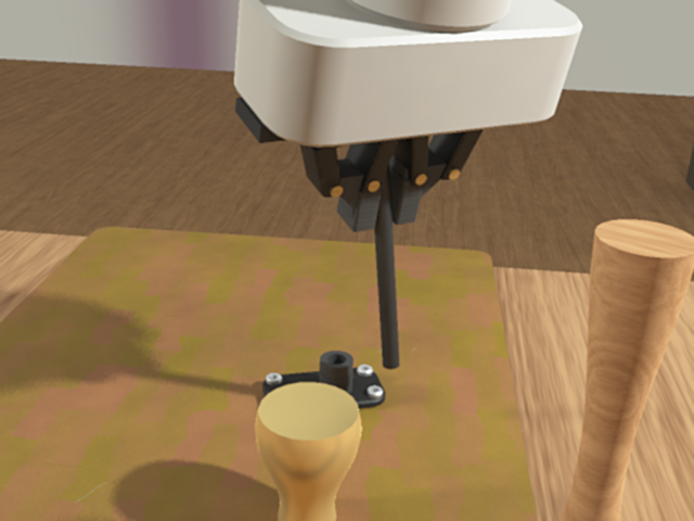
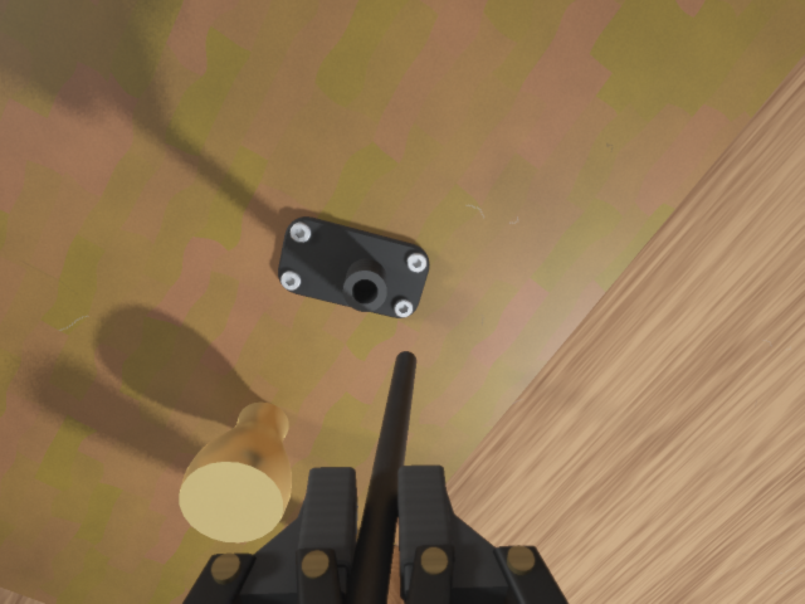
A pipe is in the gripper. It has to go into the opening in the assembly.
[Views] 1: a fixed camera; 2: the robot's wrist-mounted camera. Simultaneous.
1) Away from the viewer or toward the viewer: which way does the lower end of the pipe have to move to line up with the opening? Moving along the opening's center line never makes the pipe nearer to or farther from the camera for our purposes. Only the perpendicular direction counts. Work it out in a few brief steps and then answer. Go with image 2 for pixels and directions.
Image 2: leading end at (406, 360), opening at (365, 291)
Image 1: leading end at (391, 364), opening at (336, 359)
Let g be the gap along the axis, d the offset away from image 2's camera, and s the offset to the right in image 2
s ≈ 14.2 mm
In image 2 it looks 22.0 mm out along the axis: 0.33 g + 0.94 d - 0.12 s = 22.0
In image 1 it looks -1.6 mm out along the axis: 0.86 g - 0.46 d + 0.24 s = -1.6
Solving: g = 6.5 mm, d = 23.0 mm
Answer: toward

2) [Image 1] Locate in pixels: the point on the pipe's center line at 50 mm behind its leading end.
(385, 259)

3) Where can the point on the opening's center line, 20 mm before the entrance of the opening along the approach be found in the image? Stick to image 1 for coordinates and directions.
(337, 319)

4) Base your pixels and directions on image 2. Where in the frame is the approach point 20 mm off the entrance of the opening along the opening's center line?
(362, 313)

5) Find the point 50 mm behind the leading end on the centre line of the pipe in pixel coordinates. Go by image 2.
(391, 450)

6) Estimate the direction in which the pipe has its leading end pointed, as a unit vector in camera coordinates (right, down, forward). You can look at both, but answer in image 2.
[0.07, -0.35, 0.93]

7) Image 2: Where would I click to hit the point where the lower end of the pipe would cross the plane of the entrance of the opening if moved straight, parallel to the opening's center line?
(405, 352)

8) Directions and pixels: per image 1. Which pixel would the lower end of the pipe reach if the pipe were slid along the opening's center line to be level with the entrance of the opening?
(390, 377)
